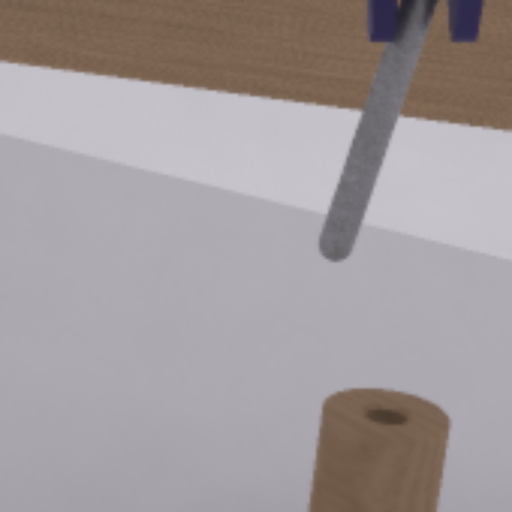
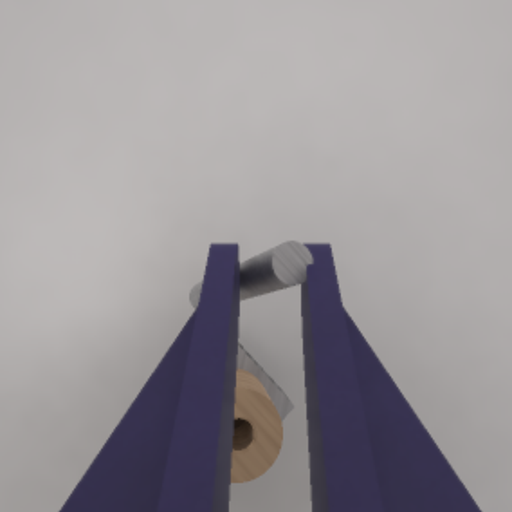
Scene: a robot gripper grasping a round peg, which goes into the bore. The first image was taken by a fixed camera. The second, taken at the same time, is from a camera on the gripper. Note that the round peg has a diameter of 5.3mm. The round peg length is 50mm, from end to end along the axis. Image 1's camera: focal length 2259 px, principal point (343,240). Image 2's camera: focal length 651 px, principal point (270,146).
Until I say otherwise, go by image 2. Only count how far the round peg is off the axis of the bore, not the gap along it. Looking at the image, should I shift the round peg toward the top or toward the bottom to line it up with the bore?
Shift it toward the bottom of the image.

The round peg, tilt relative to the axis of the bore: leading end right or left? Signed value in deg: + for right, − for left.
-12

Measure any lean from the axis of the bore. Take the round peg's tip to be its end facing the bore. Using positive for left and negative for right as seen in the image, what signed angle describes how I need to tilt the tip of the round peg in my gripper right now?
-12°

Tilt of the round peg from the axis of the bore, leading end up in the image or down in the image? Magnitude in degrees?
Down, 8 degrees

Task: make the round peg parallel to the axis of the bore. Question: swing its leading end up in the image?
Yes

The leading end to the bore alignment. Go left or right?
Right

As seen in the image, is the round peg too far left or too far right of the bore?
Too far left
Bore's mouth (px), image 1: (386,413)
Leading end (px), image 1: (330,260)
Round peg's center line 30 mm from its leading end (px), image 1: (395,69)
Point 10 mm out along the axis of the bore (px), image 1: (396,347)
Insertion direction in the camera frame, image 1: [-0.13, 0.94, 0.32]
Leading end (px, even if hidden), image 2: (200,297)
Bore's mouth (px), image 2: (238,435)
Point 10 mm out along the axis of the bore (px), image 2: (242,449)
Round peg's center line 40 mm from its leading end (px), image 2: (267,272)
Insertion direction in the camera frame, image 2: [-0.12, 0.17, 0.98]
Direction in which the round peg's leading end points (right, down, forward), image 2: [-0.32, 0.29, 0.90]
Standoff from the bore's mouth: 12.1 mm
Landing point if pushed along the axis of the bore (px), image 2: (199,294)
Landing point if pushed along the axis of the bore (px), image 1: (320,335)

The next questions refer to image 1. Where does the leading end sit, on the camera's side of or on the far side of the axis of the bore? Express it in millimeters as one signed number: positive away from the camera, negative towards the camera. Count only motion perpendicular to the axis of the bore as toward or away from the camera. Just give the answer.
+26.7

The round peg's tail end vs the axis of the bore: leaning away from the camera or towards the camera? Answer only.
Away
